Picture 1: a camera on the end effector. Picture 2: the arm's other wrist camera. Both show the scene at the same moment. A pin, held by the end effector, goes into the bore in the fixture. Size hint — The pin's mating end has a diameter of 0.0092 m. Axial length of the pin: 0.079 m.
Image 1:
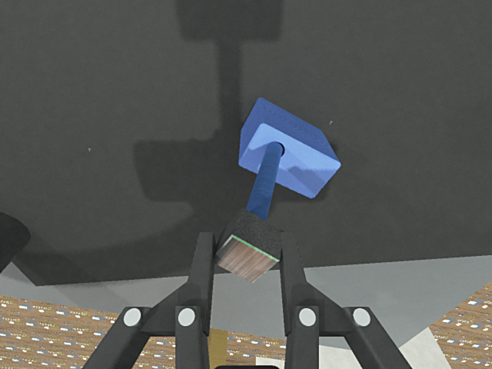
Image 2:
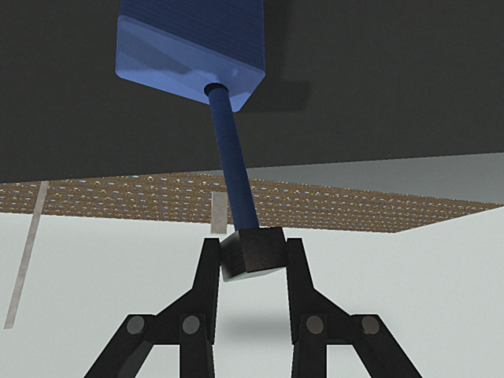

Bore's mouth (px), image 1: [275, 150]
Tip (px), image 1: [274, 149]
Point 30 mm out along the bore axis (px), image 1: [280, 178]
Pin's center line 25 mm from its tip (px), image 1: [267, 173]
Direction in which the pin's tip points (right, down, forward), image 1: [0.21, -0.61, 0.77]
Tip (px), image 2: [218, 95]
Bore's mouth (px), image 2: [216, 91]
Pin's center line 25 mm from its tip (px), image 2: [228, 142]
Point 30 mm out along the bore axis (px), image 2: [214, 151]
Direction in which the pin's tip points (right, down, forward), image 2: [-0.21, -0.91, 0.35]
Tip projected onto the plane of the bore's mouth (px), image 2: [218, 93]
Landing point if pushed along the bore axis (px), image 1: [274, 148]
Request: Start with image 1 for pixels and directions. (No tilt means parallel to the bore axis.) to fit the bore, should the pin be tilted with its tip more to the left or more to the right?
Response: left
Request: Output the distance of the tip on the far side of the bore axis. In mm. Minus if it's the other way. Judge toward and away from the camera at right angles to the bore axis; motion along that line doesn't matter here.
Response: -1.6
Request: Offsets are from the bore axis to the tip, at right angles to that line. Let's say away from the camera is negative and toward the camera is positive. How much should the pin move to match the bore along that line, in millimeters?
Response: -1.6 mm
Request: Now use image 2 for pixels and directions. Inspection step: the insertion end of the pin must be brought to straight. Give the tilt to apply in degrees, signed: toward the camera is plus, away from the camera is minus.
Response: 4°
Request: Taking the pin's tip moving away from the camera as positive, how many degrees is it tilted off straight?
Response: 4°
